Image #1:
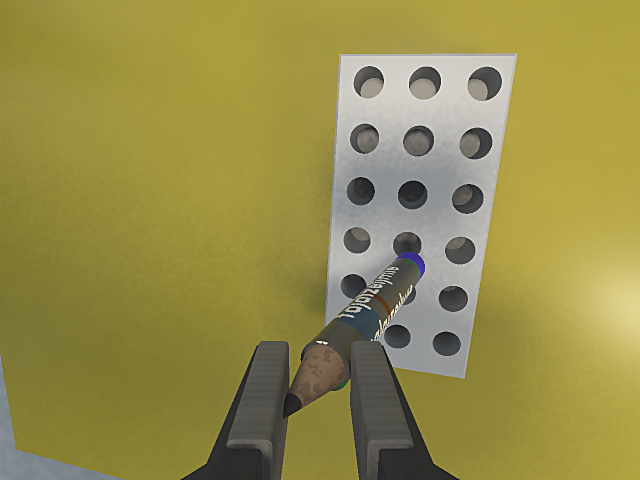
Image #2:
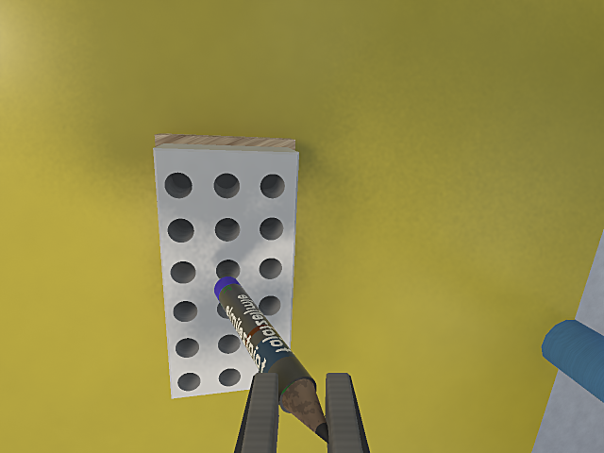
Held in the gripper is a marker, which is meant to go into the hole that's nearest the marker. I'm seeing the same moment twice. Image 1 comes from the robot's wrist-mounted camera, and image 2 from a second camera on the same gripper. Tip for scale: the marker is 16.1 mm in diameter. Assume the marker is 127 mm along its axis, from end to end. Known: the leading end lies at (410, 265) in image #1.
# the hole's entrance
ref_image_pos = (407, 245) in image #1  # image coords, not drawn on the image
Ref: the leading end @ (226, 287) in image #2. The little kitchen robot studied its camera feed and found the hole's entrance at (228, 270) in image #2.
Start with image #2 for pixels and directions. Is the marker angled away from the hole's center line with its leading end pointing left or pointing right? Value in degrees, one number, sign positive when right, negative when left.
-15
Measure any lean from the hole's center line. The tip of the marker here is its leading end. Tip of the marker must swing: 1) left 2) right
2
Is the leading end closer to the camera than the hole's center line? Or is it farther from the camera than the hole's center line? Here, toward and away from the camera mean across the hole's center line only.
closer
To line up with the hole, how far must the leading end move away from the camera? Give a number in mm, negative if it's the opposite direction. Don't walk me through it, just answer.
2.9
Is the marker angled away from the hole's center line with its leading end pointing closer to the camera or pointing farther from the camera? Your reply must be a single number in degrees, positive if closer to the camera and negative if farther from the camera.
-1
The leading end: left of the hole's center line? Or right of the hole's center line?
left
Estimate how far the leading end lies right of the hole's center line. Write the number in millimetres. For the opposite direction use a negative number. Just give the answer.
-1.7
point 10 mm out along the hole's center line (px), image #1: (407, 249)
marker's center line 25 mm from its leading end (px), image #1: (397, 280)
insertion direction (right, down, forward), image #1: [0.22, -0.23, 0.95]
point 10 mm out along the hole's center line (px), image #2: (228, 276)
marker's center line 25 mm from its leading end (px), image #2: (237, 304)
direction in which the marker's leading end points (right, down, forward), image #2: [-0.45, -0.25, 0.86]
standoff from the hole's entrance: 32.9 mm
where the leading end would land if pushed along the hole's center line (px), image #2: (225, 267)
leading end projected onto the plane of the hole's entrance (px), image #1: (409, 250)
